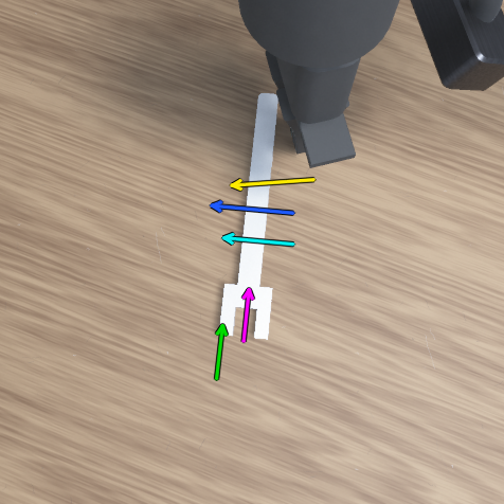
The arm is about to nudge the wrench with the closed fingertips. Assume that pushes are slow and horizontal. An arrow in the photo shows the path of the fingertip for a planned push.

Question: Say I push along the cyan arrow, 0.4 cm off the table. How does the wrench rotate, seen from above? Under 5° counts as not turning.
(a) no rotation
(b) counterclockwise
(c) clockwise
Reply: c
